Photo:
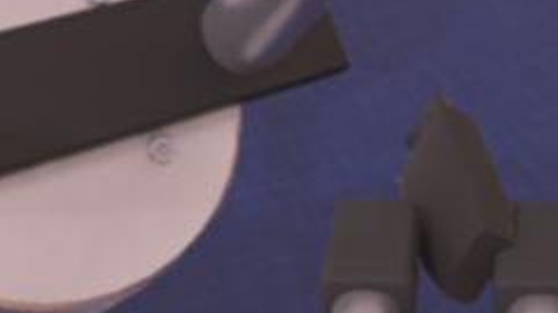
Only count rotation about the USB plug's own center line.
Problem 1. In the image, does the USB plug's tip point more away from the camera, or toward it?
Away
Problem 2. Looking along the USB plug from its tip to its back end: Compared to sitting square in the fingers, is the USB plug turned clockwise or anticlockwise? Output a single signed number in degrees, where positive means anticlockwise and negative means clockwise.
28.8
